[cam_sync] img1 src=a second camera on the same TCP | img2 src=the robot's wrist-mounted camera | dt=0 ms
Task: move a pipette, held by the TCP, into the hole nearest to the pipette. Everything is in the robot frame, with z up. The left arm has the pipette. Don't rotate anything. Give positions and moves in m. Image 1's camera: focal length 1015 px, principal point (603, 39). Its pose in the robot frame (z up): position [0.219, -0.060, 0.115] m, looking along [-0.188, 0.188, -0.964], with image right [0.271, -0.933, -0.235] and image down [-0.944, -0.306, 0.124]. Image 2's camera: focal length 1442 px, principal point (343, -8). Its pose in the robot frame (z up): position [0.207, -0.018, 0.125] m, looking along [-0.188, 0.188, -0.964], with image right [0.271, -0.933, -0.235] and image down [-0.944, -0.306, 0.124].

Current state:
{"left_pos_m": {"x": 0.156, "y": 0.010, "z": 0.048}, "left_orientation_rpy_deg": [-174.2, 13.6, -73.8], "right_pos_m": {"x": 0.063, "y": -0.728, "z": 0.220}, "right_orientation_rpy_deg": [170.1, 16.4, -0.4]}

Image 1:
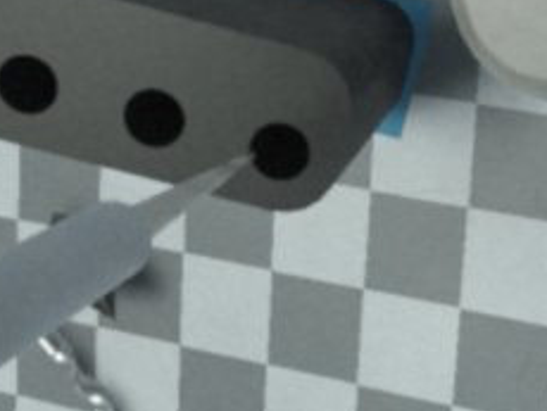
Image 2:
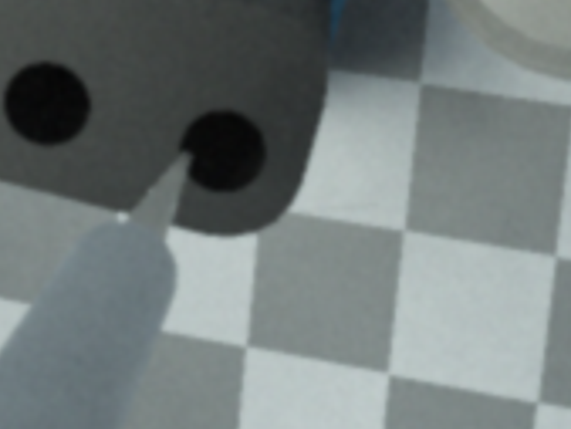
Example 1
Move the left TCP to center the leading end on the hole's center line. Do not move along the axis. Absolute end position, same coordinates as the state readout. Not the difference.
{"x": 0.158, "y": 0.006, "z": 0.047}

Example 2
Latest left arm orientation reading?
[-174.2, 13.6, -73.8]
